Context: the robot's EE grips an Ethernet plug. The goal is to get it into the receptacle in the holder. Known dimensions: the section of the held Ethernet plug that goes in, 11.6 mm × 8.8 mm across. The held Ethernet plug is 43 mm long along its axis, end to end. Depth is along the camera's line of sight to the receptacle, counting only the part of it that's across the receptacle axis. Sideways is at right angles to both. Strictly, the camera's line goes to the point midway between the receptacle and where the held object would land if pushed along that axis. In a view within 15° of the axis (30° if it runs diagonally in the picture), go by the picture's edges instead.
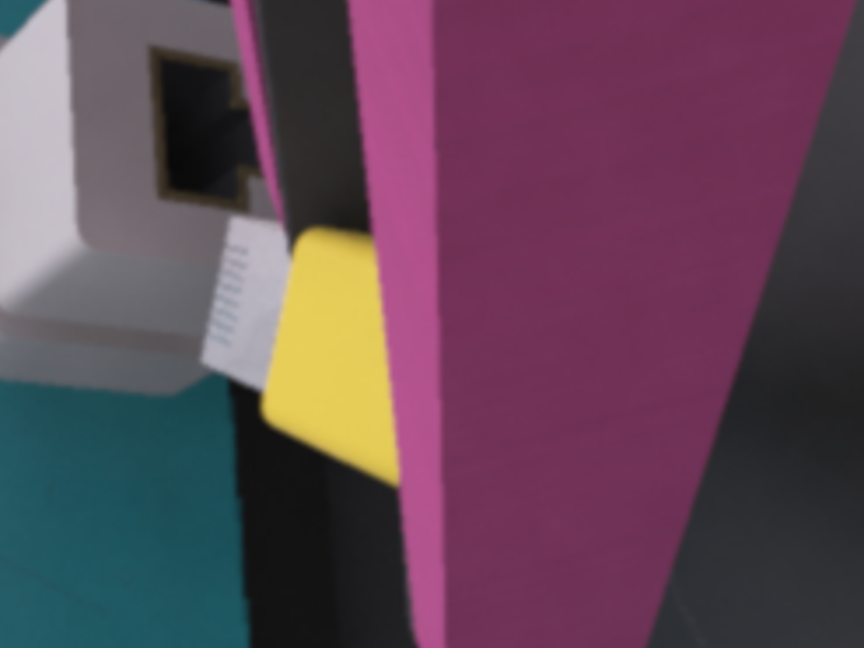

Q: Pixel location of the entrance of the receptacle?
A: (199, 129)
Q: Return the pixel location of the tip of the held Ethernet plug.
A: (250, 293)
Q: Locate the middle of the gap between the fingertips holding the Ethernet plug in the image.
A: (432, 415)
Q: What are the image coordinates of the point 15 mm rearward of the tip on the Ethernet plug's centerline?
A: (354, 334)
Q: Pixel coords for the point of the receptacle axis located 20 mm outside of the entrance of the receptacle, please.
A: (329, 23)
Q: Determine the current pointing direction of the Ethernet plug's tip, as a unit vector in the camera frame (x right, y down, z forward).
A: [-0.51, -0.23, 0.83]
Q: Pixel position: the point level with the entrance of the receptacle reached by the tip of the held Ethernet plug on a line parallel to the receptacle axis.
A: (221, 312)
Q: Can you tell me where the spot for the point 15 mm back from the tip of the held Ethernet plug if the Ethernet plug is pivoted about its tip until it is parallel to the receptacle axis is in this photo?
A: (355, 226)
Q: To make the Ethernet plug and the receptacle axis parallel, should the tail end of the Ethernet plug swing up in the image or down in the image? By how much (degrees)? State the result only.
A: up, 24°
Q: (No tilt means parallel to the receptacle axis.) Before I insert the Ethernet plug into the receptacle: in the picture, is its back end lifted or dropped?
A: Dropped
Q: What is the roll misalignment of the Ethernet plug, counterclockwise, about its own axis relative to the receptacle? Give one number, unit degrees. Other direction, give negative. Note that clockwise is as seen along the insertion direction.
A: 0
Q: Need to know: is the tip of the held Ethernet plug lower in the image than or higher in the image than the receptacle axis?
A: lower
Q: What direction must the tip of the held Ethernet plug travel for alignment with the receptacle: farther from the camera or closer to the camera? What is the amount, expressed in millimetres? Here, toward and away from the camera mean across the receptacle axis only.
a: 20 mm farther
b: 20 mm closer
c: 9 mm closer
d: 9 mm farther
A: d
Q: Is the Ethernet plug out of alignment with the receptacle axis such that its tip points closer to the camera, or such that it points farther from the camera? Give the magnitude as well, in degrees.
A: farther, 18°
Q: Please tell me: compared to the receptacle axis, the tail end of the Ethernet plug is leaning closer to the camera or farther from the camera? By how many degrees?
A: closer, 18°
